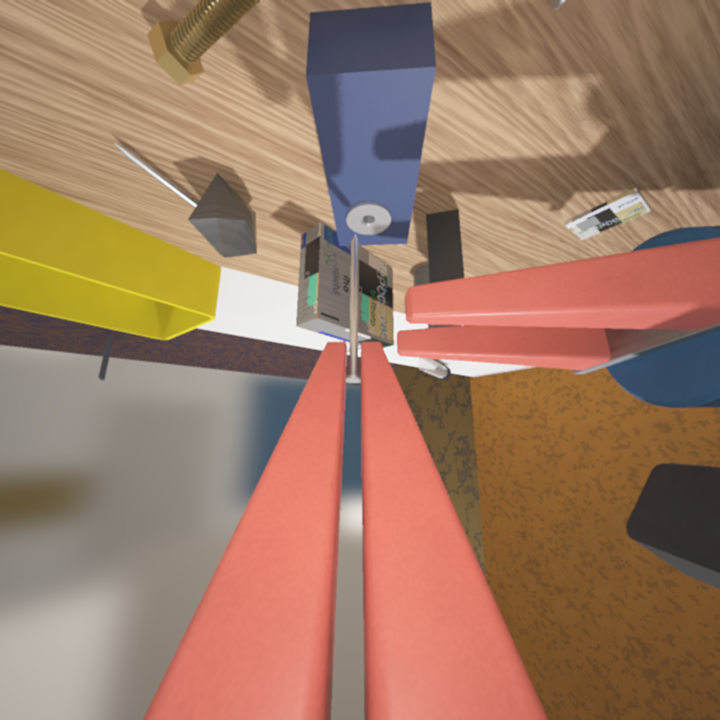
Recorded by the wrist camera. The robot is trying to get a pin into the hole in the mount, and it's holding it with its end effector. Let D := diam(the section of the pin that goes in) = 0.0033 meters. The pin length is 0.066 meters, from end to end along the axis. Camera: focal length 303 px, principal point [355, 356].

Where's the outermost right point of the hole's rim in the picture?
[375, 220]
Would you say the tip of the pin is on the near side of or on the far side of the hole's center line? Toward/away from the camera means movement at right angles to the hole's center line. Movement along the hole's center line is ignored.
near side
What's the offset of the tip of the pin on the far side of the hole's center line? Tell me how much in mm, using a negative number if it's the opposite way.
-3.5
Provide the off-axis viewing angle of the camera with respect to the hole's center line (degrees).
51.9°
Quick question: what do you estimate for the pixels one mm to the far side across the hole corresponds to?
1.5
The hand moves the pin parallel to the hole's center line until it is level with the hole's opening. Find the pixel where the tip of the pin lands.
[355, 215]
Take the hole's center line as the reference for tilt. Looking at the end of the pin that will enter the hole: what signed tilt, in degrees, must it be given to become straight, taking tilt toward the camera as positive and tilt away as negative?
6.3°
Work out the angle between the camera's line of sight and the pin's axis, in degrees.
47.8°
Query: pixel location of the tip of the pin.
[355, 234]
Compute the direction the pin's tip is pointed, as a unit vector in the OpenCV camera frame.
[0.01, -0.94, 0.35]
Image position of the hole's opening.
[368, 220]
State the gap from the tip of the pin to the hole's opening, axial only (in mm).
9.5 mm
